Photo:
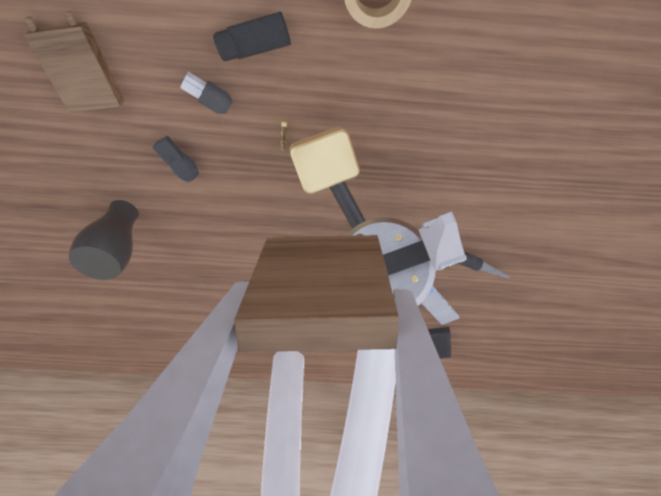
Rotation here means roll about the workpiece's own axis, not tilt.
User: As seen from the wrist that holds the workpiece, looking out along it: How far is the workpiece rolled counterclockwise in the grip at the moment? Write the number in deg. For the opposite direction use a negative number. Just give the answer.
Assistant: +2
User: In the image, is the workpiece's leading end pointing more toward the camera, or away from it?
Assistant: away
